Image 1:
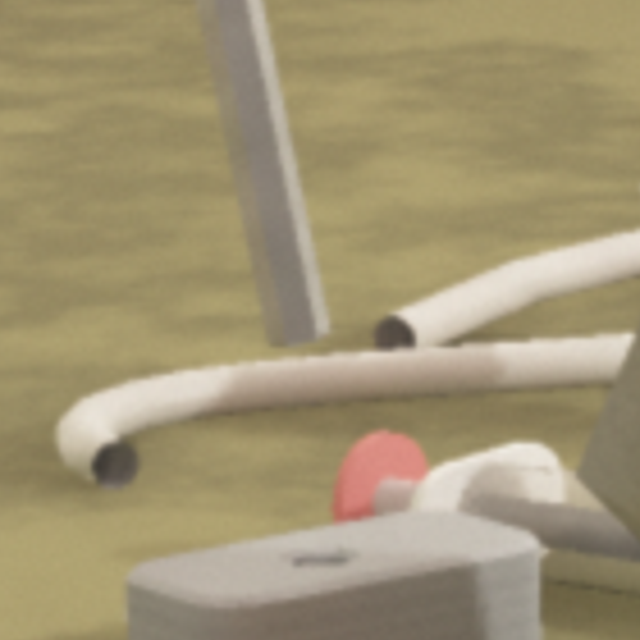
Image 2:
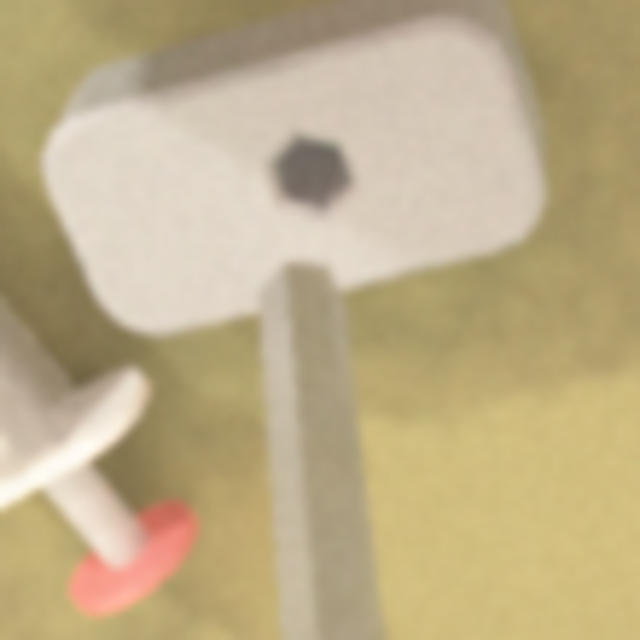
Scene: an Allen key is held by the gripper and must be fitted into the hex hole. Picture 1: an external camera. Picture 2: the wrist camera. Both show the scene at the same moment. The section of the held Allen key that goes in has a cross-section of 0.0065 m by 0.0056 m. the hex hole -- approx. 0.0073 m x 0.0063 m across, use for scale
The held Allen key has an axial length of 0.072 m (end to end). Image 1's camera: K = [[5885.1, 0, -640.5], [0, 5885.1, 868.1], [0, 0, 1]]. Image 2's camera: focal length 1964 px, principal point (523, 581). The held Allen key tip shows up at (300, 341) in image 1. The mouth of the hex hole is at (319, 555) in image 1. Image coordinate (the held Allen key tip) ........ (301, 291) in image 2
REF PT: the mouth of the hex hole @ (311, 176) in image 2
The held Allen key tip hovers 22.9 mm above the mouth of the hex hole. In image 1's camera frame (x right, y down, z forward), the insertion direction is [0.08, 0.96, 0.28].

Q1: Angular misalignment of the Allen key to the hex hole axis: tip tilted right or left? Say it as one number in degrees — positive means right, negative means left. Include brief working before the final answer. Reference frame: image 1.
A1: Tip at (300, 341)
30 mm back along its center line: (240, 55)
If it were straight, that would be at (290, 50)
The difference has a component of 50.9 px left
At about 9.98 px/mm, that's 50.9 / 9.98 = 5.1 mm
Its rear end leans asin(5.1 / 30) = 10° that way, so its tip points right
So: 10
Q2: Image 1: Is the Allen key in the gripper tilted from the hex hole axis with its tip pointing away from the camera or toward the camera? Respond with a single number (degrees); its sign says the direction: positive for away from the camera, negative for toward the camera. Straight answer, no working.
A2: -3
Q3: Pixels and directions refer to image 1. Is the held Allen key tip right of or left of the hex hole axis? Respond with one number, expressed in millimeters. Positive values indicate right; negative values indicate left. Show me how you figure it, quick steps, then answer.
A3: Tip at (300, 341), hex hole at (319, 555)
Gap along the axis ≈ 22.9 mm
Pushed straight in, it lands at (307, 558)
Its miss has a component of 12.6 px left
Scale that way ≈ 9.77 px/mm
Offset = 12.6 / 9.77 = 1.3 mm
So: -1.3
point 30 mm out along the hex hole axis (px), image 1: (310, 270)
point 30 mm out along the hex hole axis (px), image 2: (271, 339)
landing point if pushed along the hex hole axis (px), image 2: (328, 172)
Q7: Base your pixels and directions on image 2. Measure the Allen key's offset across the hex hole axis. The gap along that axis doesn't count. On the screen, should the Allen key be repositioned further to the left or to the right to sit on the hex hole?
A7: It should be repositioned further to the left.
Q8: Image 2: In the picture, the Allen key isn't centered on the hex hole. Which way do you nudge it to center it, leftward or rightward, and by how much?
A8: Leftward, 1.3 mm
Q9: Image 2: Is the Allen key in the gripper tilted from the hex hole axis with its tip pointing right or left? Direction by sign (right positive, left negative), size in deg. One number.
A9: -10
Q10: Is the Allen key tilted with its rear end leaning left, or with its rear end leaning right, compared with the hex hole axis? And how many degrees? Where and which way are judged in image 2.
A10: right, 10 degrees
